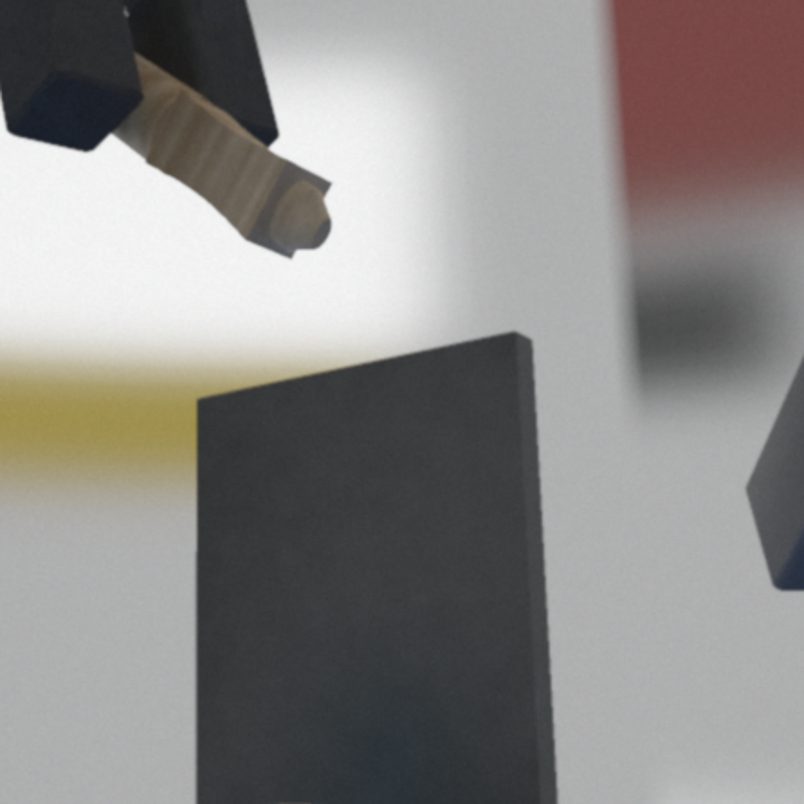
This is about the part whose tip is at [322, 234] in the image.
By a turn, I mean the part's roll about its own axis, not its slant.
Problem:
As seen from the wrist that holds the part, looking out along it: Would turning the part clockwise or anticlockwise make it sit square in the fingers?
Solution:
Clockwise
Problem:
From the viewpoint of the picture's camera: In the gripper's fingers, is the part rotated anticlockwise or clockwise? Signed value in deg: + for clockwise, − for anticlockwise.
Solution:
+10
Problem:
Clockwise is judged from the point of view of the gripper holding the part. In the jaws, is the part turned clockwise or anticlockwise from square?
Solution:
Anticlockwise
